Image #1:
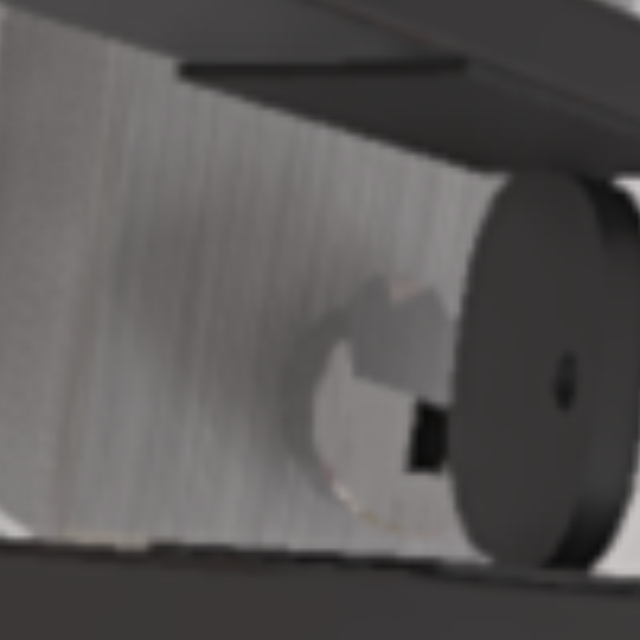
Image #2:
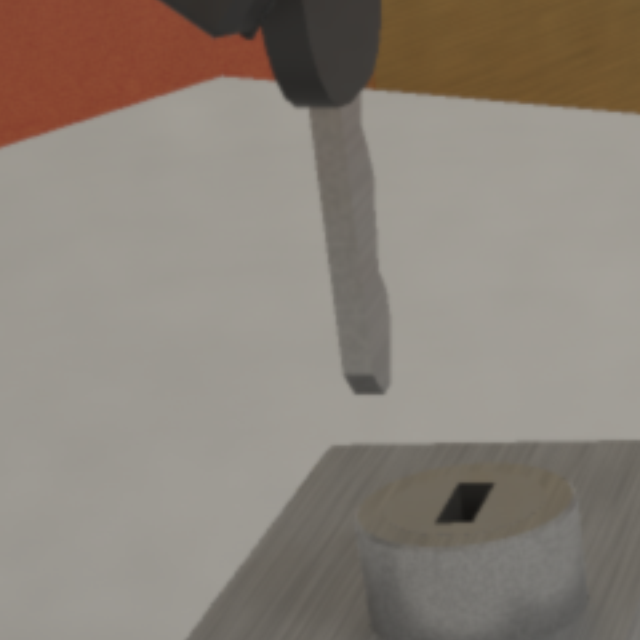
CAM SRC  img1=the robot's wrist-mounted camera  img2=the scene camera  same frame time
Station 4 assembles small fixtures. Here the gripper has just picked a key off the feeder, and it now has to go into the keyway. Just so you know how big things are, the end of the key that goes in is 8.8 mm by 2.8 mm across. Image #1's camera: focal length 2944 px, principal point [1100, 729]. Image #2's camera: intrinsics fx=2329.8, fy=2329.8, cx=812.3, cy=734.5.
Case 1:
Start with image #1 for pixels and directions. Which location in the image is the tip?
[364, 320]
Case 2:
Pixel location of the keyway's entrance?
[432, 419]
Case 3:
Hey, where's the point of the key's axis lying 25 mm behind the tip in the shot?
[469, 350]
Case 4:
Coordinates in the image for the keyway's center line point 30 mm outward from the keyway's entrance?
[551, 462]
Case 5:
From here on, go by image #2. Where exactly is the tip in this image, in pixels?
[372, 389]
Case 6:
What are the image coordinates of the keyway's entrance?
[465, 503]
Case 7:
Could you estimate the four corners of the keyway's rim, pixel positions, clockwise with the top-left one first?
[458, 483], [495, 482], [472, 523], [434, 524]
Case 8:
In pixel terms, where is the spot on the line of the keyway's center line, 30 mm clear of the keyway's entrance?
[421, 177]
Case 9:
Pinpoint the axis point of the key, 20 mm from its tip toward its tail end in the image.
[346, 176]
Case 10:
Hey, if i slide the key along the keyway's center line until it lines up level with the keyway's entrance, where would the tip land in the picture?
[385, 472]
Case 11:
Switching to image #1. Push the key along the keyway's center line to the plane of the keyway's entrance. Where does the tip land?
[336, 312]
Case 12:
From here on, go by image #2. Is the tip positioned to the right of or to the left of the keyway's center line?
left
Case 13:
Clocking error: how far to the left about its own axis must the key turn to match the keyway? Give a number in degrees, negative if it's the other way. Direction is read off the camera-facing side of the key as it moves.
2
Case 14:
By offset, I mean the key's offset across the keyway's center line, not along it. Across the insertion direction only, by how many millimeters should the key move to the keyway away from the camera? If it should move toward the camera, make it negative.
-10.1 mm
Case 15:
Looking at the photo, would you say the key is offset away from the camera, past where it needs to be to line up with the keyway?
Yes
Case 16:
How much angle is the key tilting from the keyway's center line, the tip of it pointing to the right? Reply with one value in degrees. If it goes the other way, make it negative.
-2
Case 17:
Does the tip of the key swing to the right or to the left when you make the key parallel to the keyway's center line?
right
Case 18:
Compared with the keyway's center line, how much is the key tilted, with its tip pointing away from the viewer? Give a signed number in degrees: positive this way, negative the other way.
1
